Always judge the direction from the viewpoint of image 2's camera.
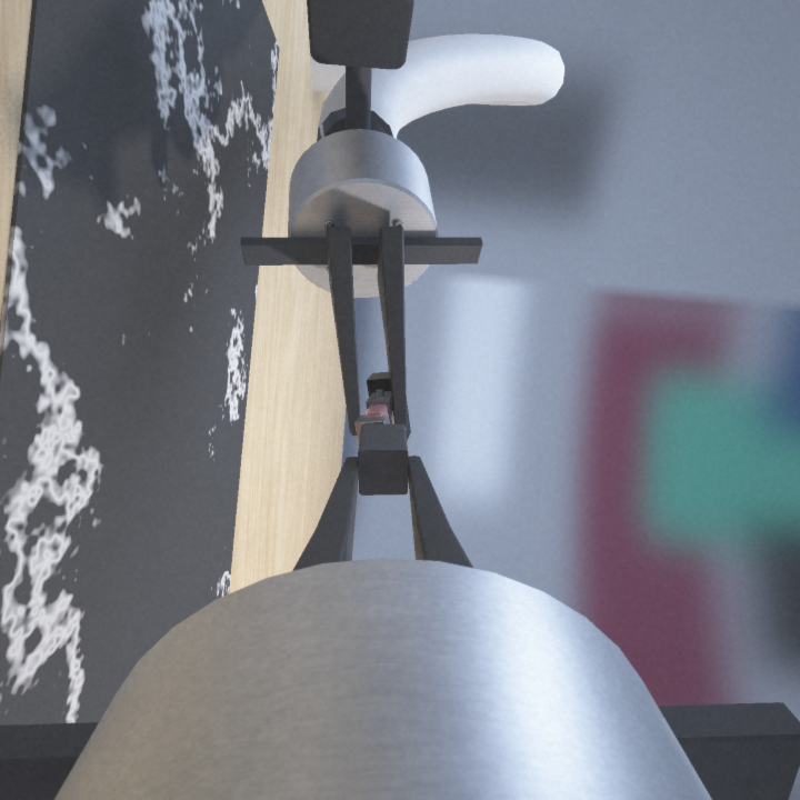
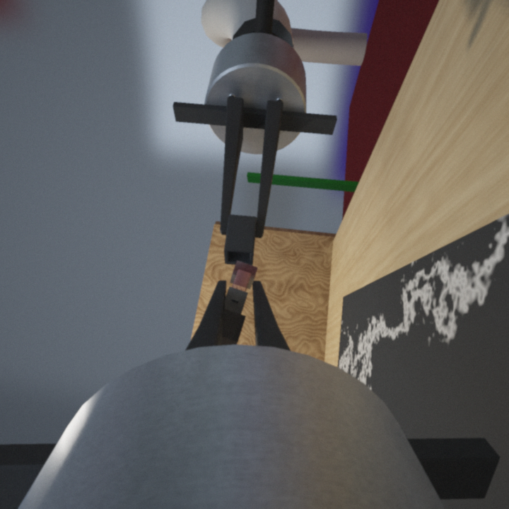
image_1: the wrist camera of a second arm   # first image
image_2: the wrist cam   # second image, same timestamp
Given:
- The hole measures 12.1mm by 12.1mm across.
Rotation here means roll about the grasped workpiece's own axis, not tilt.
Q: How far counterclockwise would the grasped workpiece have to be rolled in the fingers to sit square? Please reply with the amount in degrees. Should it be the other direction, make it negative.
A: +7.4
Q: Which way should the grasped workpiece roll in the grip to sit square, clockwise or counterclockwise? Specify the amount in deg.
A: Counterclockwise, 7.4°
